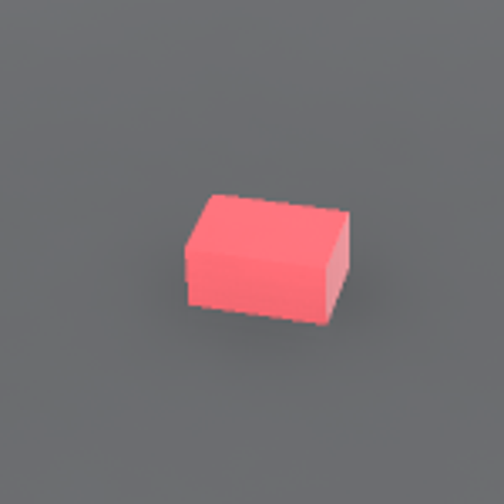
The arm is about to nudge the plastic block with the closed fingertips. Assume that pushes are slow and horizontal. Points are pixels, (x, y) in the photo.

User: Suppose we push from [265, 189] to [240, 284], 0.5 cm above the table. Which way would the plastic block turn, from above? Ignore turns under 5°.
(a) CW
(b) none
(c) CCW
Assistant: c
